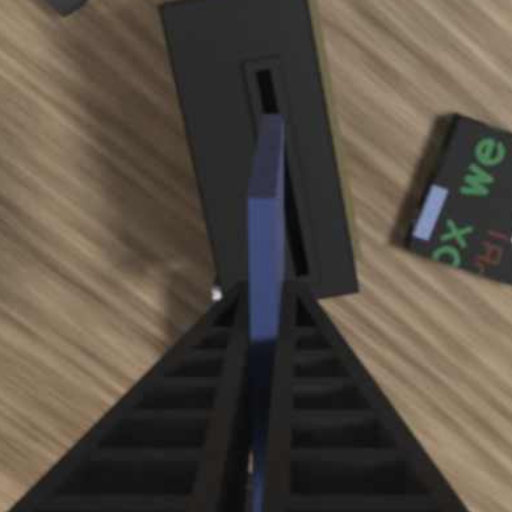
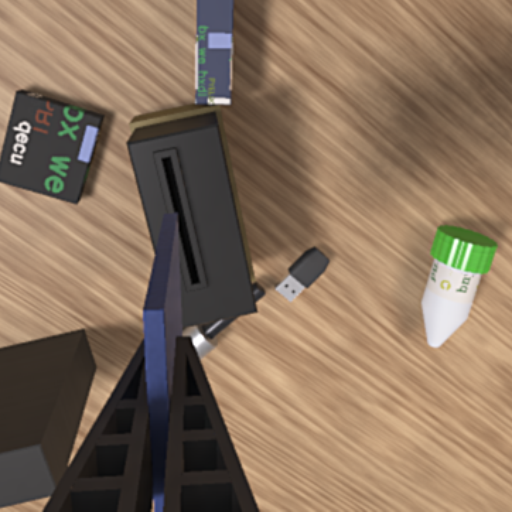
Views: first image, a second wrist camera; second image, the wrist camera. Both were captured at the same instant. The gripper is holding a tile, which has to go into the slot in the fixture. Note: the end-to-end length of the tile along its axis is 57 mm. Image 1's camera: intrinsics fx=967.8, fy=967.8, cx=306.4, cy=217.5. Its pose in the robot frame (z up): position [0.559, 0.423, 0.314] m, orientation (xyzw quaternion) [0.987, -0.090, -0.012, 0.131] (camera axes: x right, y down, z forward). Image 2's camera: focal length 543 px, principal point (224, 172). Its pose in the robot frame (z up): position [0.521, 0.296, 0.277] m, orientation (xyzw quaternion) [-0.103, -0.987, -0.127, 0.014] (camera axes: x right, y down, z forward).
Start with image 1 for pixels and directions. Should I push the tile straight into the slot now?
No. Twist the tile 10° anticlockwise, as seen from its back end. Then slide it straight in.

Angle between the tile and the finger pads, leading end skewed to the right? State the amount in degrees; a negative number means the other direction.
0
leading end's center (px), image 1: (274, 259)
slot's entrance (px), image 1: (283, 175)
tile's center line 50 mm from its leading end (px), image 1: (265, 374)
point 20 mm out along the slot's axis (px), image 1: (281, 193)
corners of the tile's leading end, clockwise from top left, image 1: (263, 113), (283, 113), (285, 391), (266, 392)
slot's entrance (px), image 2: (181, 222)
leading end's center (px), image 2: (174, 308)
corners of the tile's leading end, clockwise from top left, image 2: (163, 213), (177, 212), (185, 396), (172, 397)
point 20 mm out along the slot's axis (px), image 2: (180, 240)
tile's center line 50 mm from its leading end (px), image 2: (163, 427)
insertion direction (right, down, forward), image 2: [-0.05, -0.25, 0.97]
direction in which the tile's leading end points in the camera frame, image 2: [-0.05, -0.22, 0.98]
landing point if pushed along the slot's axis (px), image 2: (181, 222)
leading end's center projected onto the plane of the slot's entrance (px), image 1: (283, 176)

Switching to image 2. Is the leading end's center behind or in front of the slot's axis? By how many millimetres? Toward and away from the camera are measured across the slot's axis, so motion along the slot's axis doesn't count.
in front, 0.1 mm

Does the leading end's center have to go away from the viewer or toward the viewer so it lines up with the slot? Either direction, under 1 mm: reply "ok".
ok
